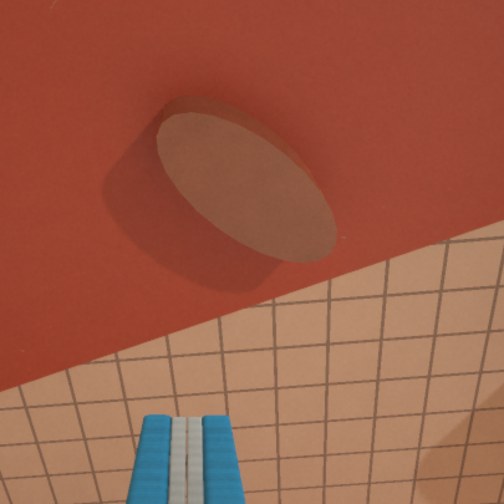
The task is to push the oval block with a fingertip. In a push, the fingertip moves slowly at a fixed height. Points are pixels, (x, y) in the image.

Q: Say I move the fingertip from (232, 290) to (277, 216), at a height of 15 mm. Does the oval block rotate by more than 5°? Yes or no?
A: Yes
